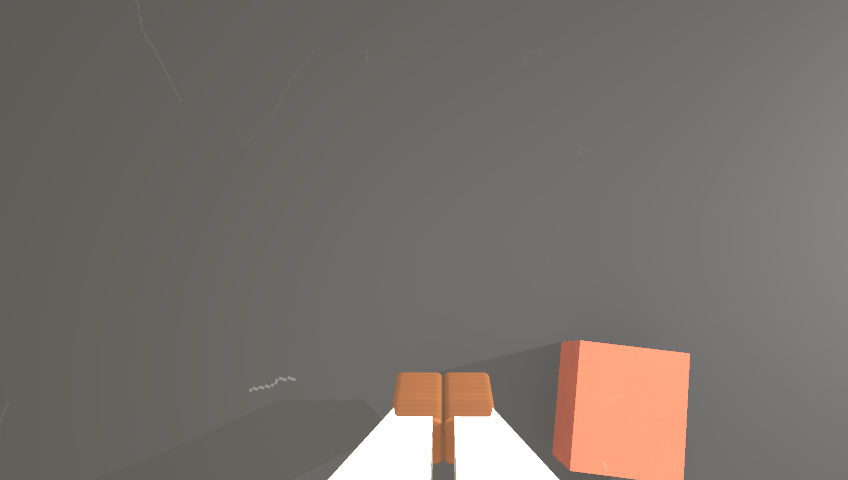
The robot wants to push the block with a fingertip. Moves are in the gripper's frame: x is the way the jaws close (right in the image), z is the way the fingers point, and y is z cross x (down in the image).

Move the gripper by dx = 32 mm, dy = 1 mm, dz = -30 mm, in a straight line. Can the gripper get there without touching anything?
Yes

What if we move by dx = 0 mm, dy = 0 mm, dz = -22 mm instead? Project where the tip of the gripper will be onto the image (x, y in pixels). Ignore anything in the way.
(443, 440)

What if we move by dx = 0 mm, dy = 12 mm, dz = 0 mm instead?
(443, 439)
